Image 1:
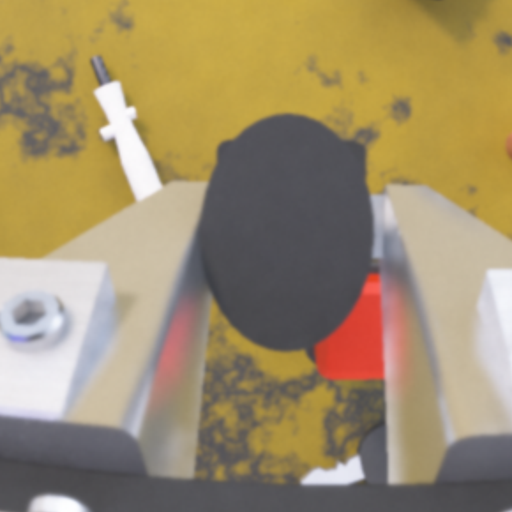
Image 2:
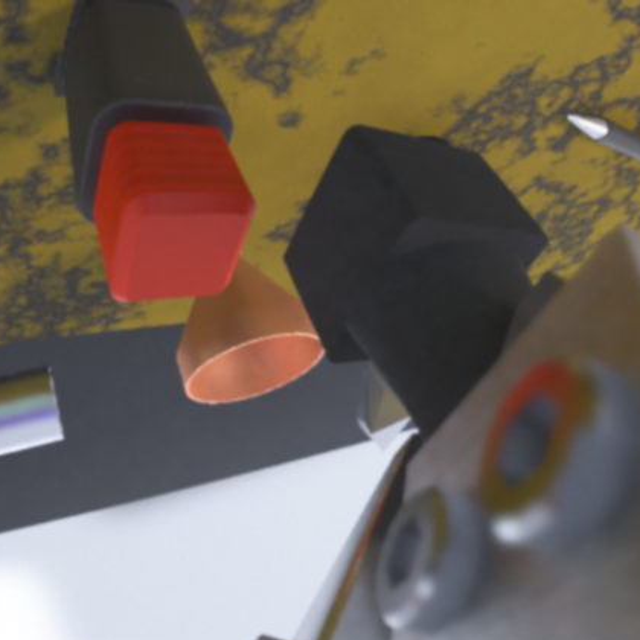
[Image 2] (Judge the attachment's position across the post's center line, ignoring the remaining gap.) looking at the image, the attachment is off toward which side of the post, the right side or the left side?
the right side
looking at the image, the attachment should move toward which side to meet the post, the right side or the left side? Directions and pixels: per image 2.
the left side
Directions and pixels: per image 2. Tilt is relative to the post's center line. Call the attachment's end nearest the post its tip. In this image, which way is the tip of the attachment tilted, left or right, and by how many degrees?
Right, 2.9 degrees
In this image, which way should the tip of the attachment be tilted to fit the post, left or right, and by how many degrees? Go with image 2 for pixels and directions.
Left, 2.9 degrees
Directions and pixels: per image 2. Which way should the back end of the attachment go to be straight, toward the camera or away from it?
Away from the camera, by 2.3°.
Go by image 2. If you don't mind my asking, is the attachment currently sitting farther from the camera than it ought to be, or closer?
farther
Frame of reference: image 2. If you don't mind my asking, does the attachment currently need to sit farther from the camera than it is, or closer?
closer
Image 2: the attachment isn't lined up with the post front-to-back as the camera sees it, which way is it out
back, away from the camera
